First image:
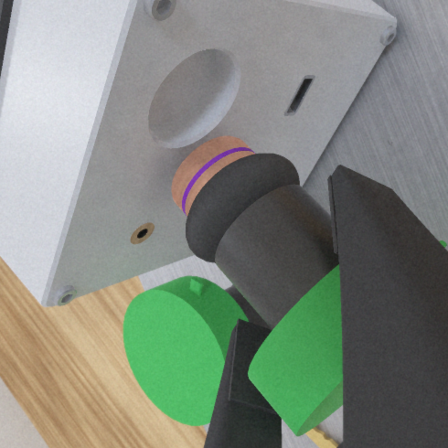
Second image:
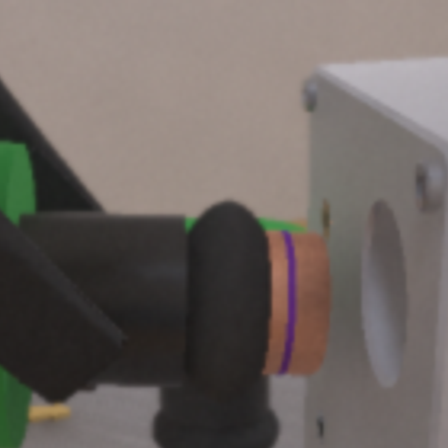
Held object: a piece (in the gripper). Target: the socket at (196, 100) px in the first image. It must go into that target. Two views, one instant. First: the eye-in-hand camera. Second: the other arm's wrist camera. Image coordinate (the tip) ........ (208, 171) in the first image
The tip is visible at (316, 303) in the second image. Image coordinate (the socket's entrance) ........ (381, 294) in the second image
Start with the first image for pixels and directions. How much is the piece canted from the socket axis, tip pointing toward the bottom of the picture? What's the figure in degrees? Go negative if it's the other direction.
-3
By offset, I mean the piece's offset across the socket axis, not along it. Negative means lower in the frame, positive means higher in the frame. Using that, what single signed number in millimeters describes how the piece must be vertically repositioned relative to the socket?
+11.1 mm
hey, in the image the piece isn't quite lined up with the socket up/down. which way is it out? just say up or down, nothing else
down
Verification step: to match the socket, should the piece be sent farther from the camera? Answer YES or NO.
NO
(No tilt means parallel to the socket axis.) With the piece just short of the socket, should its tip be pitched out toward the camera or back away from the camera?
Out toward the camera
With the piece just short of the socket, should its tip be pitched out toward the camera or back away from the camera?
Out toward the camera
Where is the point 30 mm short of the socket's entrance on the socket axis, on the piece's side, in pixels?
(280, 178)
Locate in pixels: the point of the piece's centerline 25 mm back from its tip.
(266, 233)
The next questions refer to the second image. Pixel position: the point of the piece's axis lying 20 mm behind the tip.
(201, 301)
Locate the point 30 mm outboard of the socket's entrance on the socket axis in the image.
(184, 304)
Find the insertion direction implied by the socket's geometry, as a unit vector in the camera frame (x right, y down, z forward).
[1.00, -0.05, -0.05]
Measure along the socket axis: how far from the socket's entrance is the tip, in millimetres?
6.4 mm
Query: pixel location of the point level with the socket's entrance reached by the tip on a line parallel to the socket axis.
(354, 302)
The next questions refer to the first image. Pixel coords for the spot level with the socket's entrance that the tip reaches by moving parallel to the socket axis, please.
(193, 156)
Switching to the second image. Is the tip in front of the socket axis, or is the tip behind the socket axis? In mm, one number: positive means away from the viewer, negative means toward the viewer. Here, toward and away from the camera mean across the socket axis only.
19.6
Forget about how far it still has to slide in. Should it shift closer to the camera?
Yes
